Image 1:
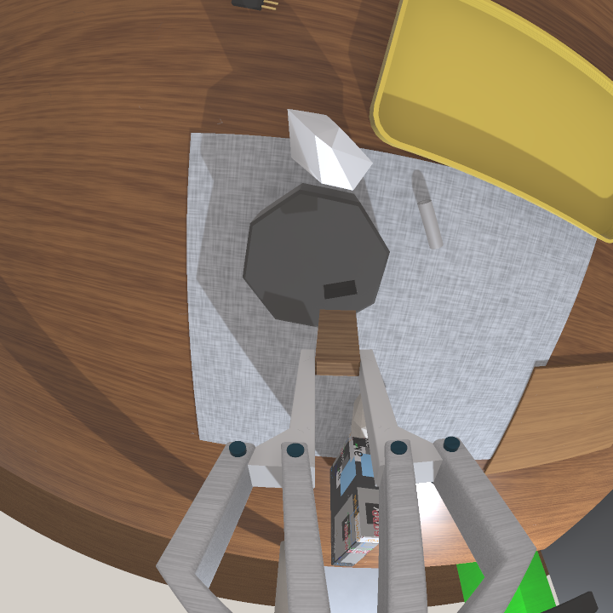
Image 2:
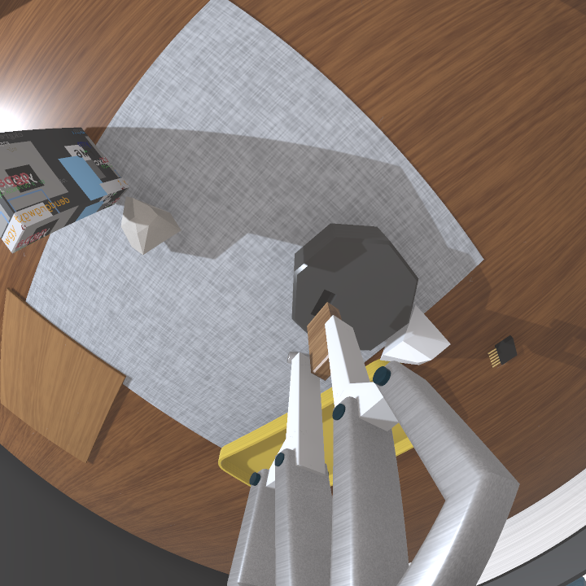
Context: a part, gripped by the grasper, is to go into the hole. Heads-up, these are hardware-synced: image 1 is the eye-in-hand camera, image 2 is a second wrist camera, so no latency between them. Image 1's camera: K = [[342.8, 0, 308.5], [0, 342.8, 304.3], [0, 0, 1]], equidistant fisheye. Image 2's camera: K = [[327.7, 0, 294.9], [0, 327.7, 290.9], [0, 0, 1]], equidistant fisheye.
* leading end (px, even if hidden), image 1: [337, 316]
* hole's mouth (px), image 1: [339, 289]
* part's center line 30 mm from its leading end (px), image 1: [337, 354]
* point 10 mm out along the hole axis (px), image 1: [340, 298]
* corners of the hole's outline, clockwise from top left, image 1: [321, 285], [355, 279], [357, 294], [324, 299]
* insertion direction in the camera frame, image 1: [0.03, -0.44, 0.90]
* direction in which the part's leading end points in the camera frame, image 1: [0.07, -0.45, 0.89]
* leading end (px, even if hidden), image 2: [322, 317]
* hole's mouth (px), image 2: [323, 304]
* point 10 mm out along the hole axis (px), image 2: [325, 313]
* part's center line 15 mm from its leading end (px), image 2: [325, 332]
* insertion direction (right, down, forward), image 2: [0.01, -0.43, 0.90]
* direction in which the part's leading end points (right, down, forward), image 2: [-0.01, -0.39, 0.92]
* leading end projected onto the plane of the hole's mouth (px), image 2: [320, 298]
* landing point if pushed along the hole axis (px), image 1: [335, 296]
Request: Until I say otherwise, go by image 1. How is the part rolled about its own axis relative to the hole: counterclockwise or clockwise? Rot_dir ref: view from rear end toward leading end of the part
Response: clockwise
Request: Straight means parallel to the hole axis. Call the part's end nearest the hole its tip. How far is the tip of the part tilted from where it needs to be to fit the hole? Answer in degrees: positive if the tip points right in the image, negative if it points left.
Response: +3°
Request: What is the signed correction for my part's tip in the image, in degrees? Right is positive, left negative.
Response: -3°
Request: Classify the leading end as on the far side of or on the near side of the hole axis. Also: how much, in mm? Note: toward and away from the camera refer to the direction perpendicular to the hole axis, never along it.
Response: far side, 3.8 mm
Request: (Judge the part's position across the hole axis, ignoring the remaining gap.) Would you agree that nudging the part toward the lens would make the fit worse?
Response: No
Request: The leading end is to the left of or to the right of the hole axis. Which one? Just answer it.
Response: left
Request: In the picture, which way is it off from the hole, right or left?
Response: left
